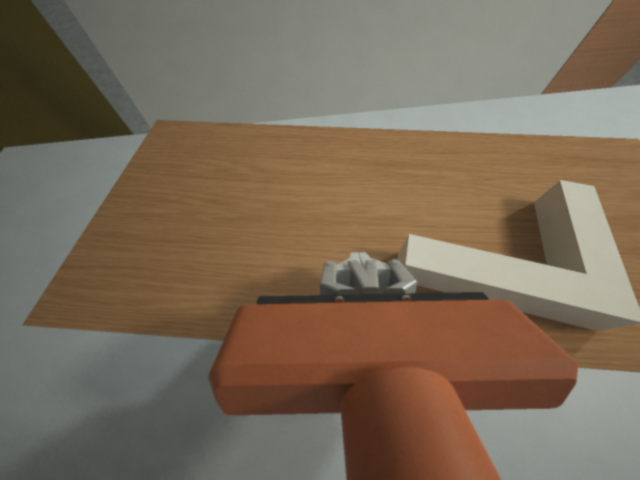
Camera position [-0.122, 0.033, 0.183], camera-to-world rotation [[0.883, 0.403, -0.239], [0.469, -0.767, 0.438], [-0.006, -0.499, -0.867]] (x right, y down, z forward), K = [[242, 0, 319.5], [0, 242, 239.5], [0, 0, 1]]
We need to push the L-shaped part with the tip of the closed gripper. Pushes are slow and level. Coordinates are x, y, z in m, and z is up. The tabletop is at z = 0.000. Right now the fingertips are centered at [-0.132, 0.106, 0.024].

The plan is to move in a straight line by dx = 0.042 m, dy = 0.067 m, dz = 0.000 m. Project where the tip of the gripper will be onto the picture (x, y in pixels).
[440, 220]

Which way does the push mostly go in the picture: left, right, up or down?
right

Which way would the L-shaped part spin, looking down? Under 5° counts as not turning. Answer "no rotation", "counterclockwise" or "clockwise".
clockwise

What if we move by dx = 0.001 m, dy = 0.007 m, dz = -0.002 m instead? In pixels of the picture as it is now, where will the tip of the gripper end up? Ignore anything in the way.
[362, 259]
